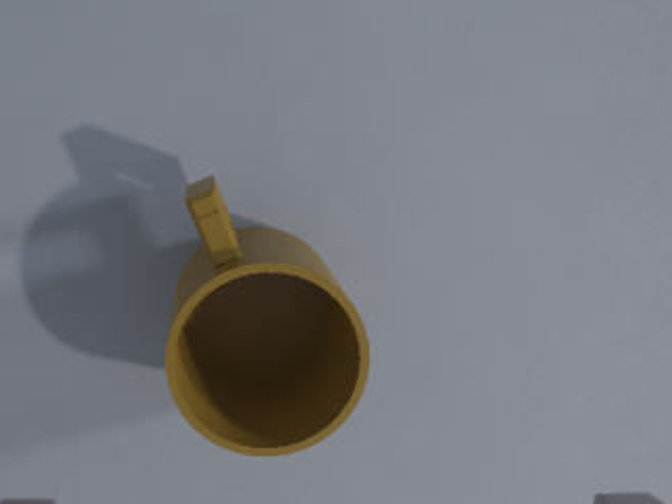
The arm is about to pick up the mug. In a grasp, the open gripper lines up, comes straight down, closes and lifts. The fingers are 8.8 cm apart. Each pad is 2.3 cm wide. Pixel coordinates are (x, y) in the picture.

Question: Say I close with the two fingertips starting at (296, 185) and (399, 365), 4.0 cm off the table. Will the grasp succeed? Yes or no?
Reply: No
